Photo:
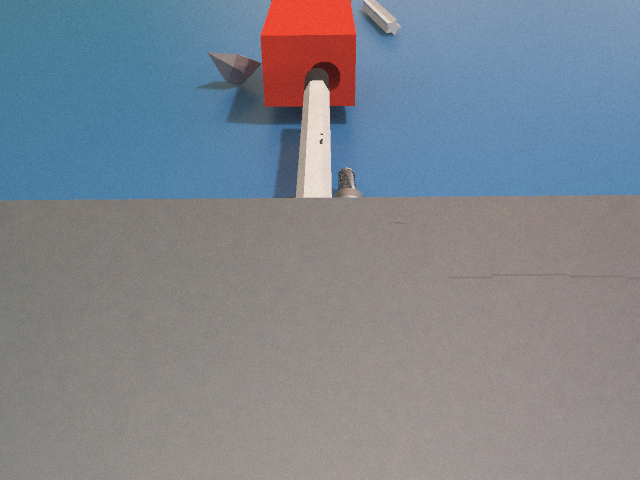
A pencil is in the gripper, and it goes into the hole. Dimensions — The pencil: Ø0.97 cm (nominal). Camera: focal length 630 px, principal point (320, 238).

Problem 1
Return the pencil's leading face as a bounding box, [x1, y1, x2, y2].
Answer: [307, 69, 326, 88]
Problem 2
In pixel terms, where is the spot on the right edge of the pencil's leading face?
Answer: (326, 79)
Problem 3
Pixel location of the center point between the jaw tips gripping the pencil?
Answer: (312, 244)
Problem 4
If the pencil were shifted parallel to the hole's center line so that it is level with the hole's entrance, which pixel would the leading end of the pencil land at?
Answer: (317, 73)
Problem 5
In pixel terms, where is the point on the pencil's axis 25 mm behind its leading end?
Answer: (316, 100)
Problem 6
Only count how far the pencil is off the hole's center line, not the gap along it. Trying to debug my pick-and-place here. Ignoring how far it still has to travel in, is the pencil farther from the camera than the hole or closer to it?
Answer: Closer
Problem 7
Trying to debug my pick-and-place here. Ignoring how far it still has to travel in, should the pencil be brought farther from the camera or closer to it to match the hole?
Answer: Farther
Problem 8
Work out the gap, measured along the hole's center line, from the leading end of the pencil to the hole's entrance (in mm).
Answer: 7
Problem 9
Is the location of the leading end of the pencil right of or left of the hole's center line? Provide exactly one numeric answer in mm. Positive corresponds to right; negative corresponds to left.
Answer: -3
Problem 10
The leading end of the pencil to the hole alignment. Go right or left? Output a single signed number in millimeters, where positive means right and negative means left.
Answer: 3
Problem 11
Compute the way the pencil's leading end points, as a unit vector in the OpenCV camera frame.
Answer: [0.00, -0.53, 0.85]
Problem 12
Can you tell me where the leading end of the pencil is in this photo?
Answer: (317, 79)
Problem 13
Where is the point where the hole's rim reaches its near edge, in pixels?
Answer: (324, 61)
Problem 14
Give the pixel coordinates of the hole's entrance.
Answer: (324, 77)
